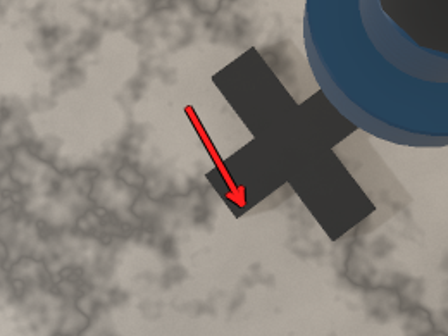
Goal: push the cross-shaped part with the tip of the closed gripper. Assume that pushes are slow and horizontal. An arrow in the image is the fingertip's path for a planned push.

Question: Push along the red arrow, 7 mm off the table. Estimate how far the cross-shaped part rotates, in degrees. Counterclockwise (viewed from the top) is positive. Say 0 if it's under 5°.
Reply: 31
